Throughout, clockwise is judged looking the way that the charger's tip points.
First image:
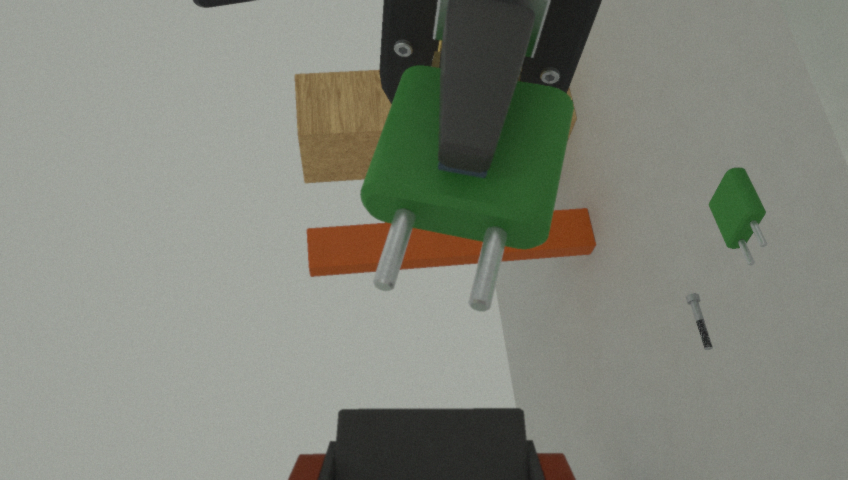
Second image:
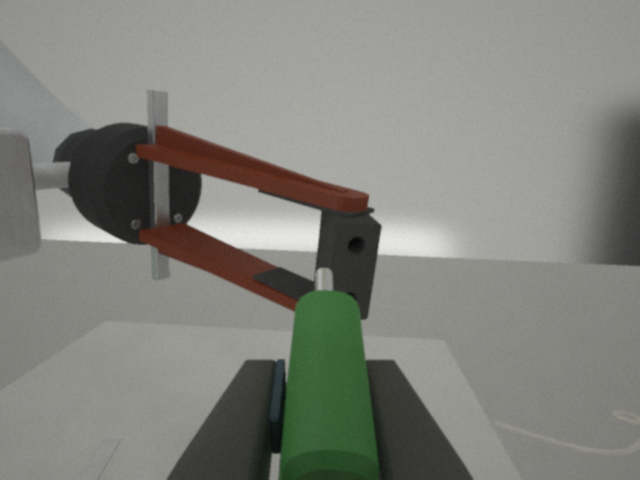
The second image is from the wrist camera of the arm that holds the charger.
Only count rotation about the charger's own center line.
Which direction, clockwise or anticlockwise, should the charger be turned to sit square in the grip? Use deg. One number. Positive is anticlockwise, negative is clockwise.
6.9
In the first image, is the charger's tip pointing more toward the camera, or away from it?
Toward
